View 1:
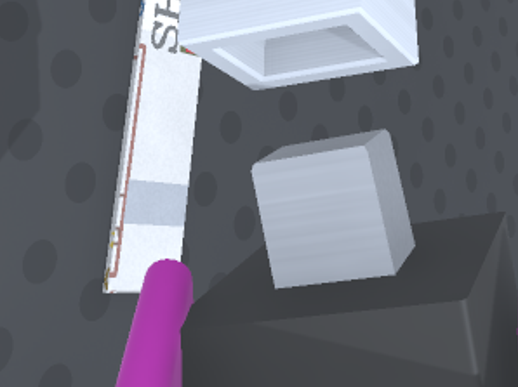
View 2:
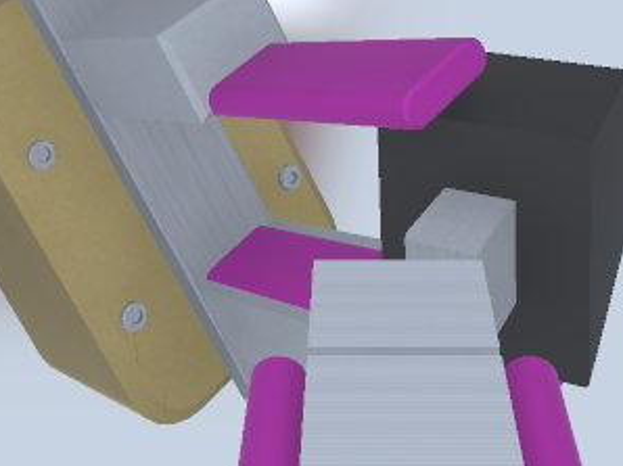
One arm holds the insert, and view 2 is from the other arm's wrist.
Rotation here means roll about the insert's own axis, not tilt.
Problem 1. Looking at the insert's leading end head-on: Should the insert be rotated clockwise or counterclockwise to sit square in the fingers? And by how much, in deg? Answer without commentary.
Counterclockwise, 20°
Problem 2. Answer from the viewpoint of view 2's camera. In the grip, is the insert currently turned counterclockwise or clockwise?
Clockwise
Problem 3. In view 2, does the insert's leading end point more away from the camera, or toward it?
Toward
